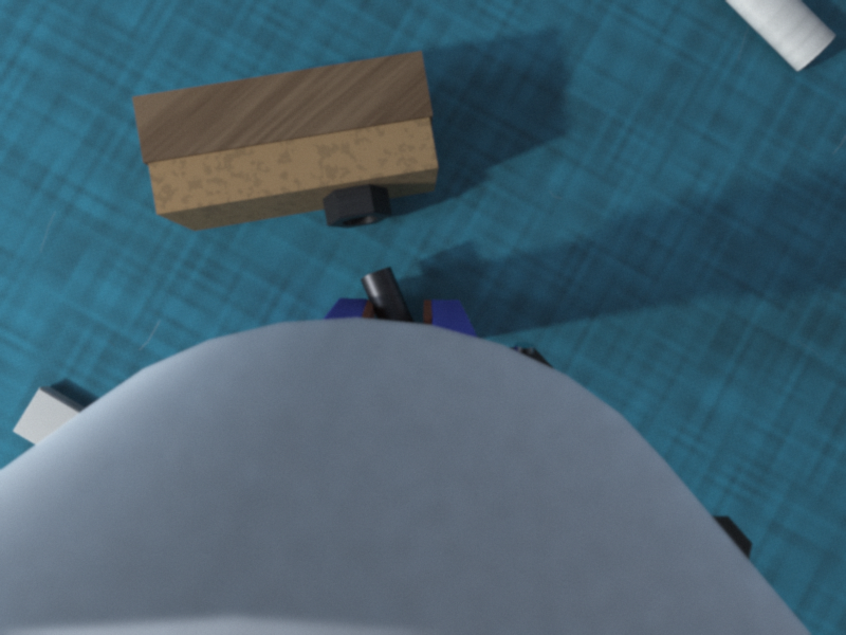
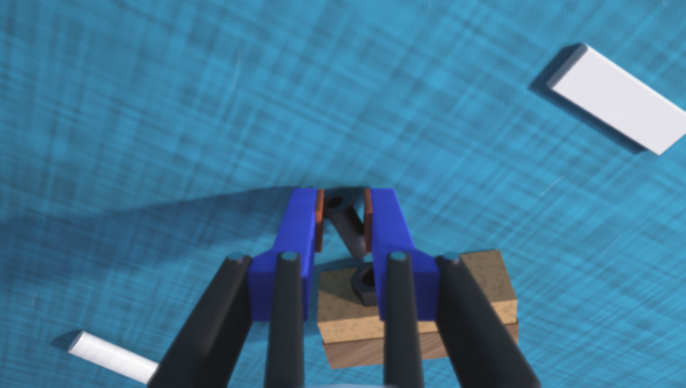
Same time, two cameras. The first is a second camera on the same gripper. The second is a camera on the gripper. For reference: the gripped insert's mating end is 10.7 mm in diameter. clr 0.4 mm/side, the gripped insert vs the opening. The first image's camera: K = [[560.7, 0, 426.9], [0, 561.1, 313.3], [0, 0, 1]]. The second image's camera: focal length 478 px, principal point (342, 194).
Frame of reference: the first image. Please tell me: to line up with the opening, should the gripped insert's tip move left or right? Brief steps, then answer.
Leading end at (375, 273), opening at (359, 220)
Gap along the axis ≈ 17.5 mm
Pushed straight in, it lands at (366, 220)
Its miss has a component of 6.6 px right
Scale that way ≈ 3.1 px/mm
Offset = 6.6 / 3.1 = 2.1 mm
Answer: Left
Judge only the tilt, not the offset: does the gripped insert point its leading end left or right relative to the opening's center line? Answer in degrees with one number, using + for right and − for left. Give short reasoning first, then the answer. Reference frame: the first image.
Leading end at (375, 273)
10 mm back along its center line: (387, 301)
If it were straight, that would be at (380, 303)
The difference has a component of 7.0 px right
At about 3.1 px/mm, that's 7.0 / 3.1 = 2.3 mm
Its back end leans asin(2.3 / 10) = 13° that way, so its leading end points left
Answer: -13
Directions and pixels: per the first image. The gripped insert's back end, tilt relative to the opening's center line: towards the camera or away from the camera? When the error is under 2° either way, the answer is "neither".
neither
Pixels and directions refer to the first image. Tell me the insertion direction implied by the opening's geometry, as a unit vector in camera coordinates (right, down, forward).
[-0.17, -0.98, 0.02]
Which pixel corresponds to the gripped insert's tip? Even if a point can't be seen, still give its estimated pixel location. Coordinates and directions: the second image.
(362, 248)
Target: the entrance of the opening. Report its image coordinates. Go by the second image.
(373, 276)
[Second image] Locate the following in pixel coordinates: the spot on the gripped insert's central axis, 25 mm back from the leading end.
(337, 205)
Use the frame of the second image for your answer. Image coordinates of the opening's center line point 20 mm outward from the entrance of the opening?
(366, 243)
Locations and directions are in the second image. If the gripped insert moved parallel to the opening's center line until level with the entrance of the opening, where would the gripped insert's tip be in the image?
(368, 276)
